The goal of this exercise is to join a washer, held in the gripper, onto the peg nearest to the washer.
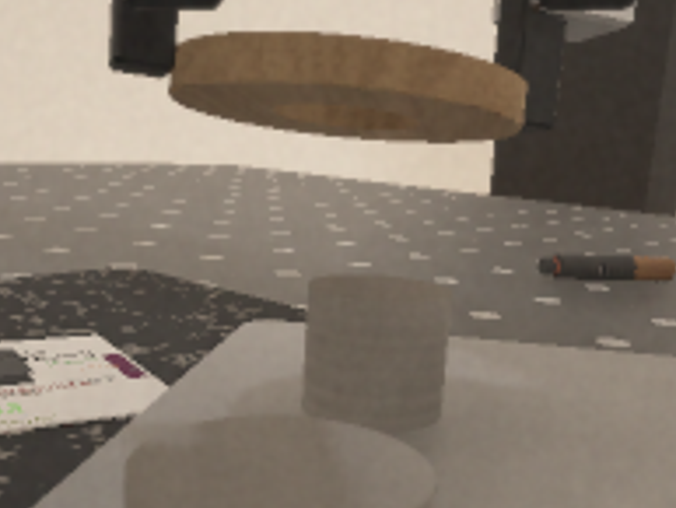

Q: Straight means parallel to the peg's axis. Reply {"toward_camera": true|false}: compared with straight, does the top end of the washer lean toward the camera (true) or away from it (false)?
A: {"toward_camera": false}
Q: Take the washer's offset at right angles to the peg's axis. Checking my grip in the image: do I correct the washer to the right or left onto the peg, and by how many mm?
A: Right, 8 mm
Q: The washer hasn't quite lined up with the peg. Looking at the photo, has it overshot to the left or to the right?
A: It has overshot to the left.
